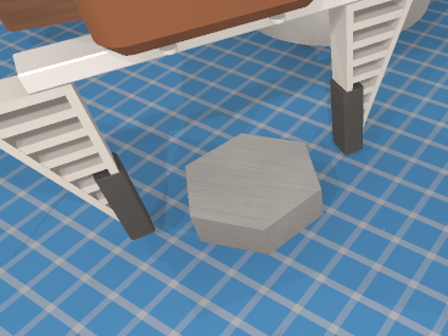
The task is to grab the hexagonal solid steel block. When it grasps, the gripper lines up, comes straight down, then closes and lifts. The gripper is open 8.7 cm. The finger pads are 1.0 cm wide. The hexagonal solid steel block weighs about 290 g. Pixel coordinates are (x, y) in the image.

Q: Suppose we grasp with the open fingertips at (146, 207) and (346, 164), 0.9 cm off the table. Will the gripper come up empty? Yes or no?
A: No
